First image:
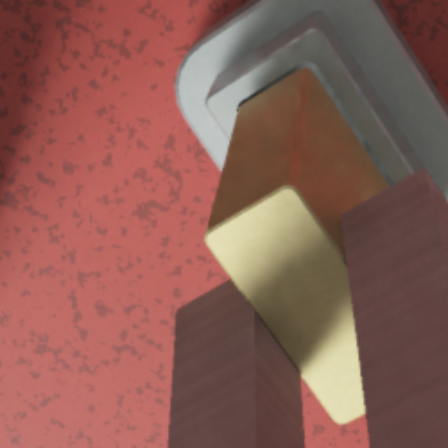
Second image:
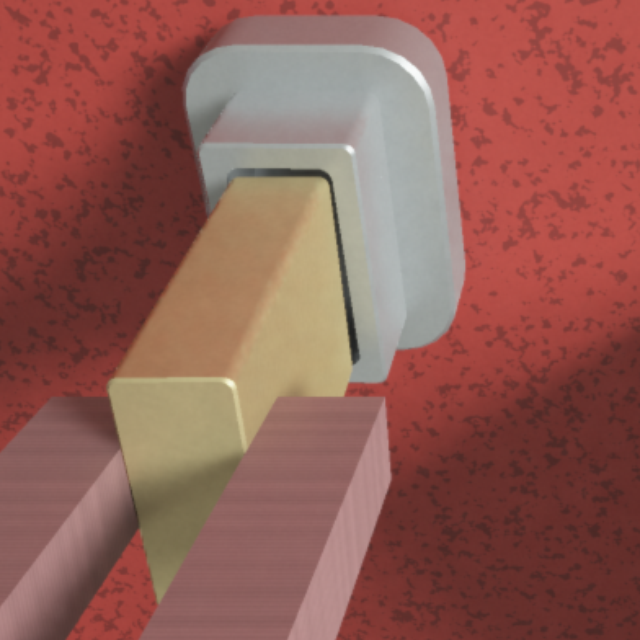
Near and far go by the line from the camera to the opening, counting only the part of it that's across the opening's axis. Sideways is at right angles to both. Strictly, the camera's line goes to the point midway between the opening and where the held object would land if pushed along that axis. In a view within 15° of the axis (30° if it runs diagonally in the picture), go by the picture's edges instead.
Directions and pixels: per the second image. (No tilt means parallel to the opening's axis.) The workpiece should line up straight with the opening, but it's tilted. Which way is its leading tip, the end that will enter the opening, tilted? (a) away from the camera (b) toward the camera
a
